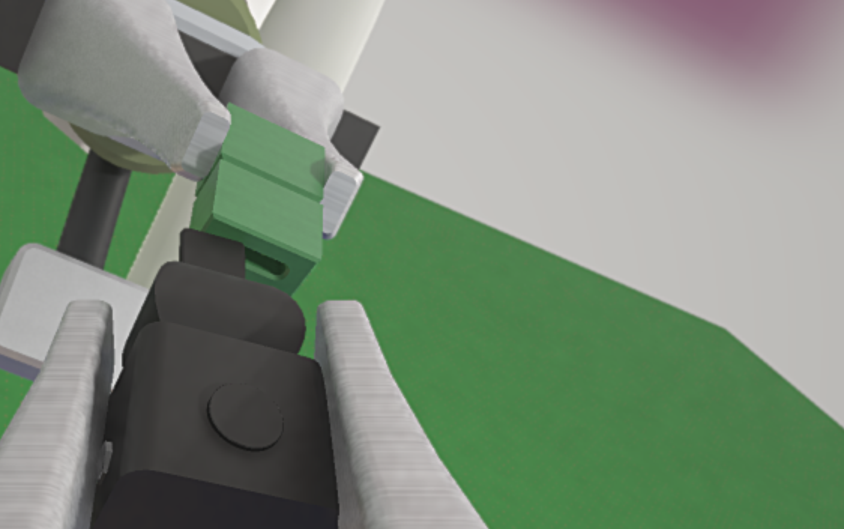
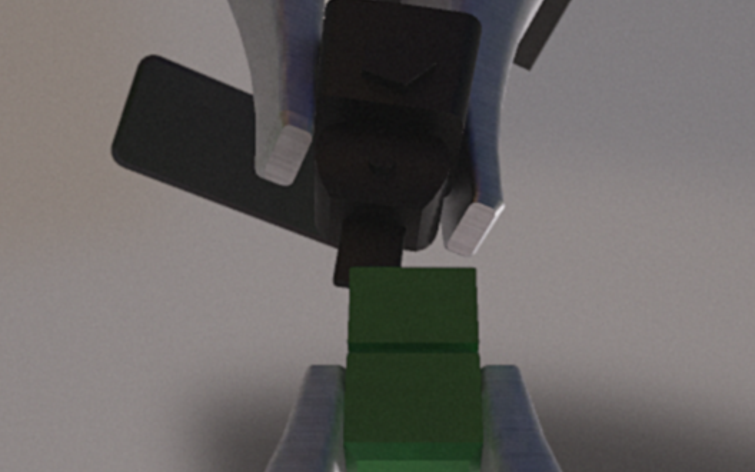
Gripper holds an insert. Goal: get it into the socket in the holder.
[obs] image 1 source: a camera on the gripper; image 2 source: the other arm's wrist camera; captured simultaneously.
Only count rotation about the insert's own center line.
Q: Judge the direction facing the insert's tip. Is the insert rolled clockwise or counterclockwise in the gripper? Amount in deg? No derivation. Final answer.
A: 20° counterclockwise
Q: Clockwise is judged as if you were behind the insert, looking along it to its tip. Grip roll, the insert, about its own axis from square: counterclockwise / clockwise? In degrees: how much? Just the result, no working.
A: 20° clockwise
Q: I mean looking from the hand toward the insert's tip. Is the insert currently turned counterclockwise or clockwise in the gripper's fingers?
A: Clockwise
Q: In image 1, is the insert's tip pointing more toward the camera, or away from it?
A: Away
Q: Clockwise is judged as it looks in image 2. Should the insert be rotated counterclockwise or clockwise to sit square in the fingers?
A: Clockwise
